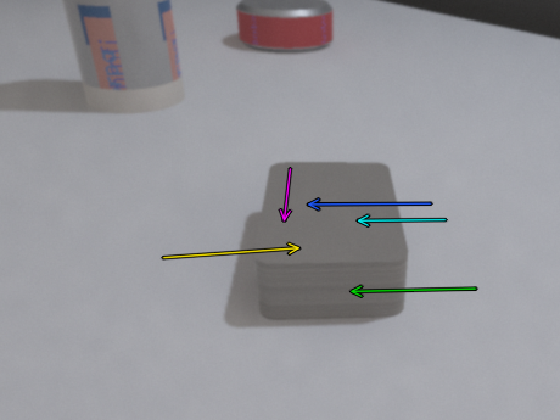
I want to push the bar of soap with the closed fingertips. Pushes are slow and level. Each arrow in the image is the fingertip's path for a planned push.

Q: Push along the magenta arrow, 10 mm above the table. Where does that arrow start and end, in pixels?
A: From [290, 168] to [284, 220]

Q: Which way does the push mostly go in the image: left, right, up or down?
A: down

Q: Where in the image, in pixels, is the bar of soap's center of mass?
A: [331, 231]

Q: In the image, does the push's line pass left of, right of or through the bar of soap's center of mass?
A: Left of it

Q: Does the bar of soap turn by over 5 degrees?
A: Yes.
